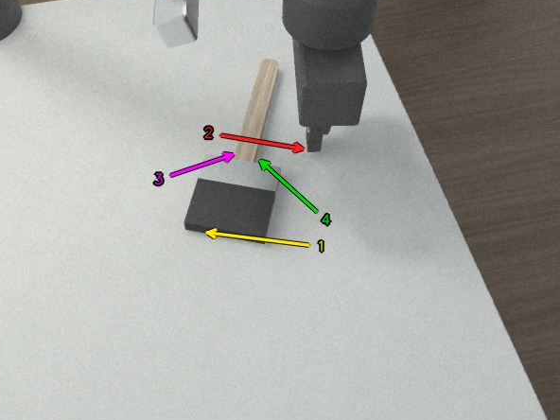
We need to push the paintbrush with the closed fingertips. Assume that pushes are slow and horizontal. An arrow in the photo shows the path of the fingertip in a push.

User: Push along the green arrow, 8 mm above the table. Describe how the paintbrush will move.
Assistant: It slides, and turns counterclockwise by about 15° (seen from above).
